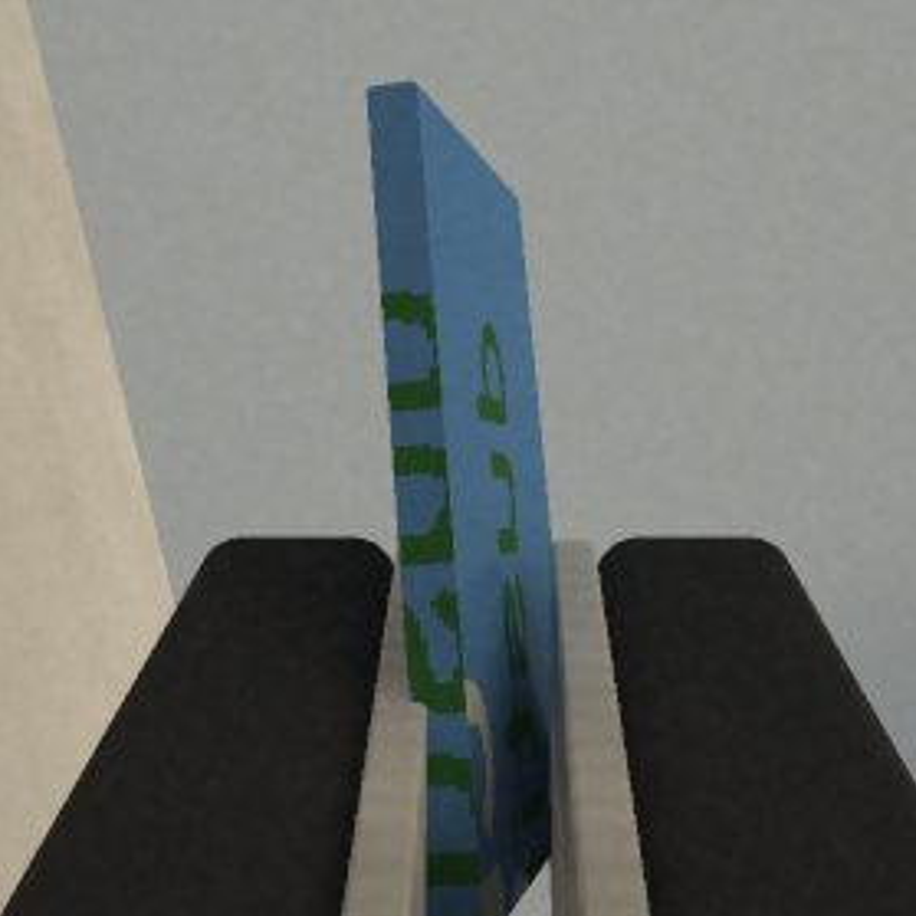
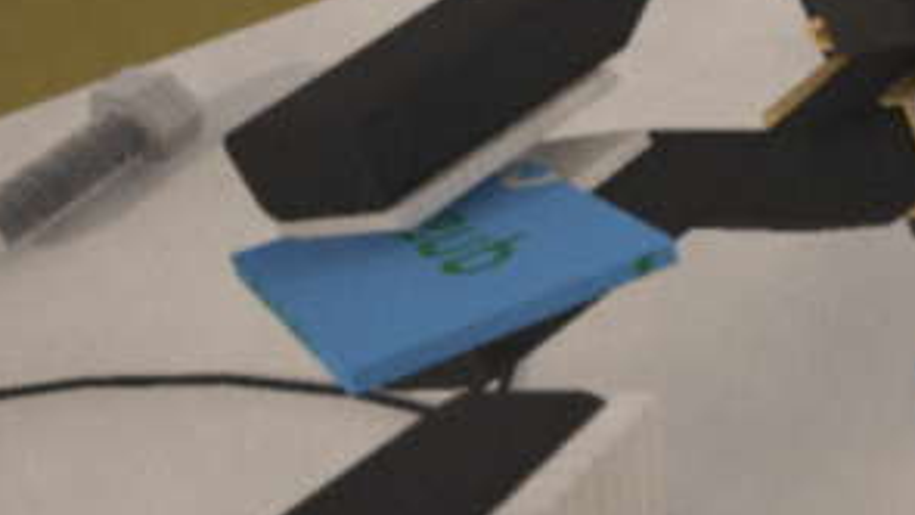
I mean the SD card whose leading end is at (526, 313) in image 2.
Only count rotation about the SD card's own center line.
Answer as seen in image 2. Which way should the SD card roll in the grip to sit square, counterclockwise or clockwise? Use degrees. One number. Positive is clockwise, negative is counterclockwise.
-11
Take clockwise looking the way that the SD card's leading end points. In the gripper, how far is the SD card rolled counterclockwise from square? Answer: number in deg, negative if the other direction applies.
11
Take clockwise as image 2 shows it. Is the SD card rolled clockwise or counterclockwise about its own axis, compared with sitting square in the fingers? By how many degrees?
clockwise, 11 degrees
